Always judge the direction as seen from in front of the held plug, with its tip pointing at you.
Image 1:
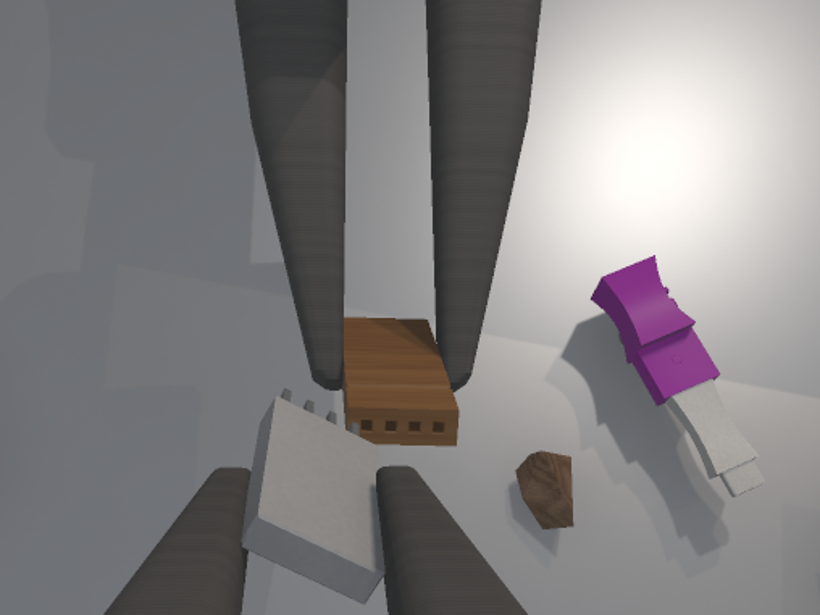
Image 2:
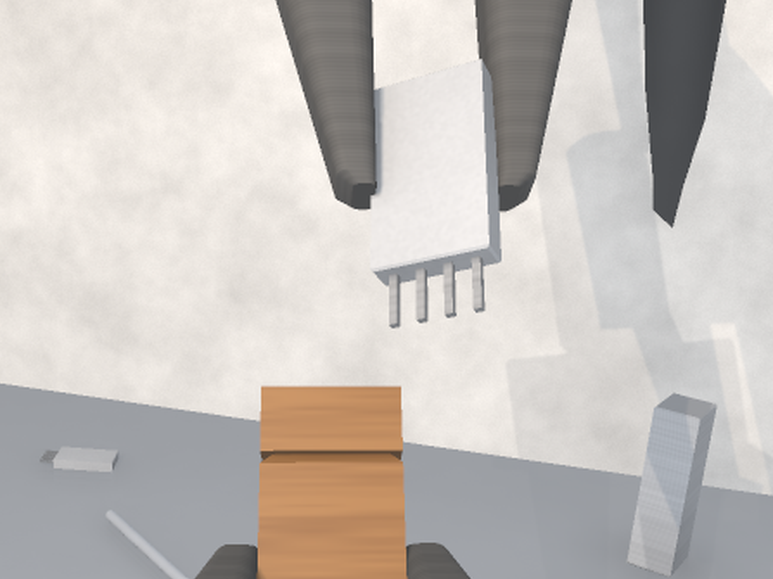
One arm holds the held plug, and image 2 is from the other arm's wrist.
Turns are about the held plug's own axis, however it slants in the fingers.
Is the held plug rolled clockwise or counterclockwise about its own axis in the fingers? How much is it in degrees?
28° counterclockwise
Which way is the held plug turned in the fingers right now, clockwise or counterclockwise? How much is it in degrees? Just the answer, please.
28° counterclockwise
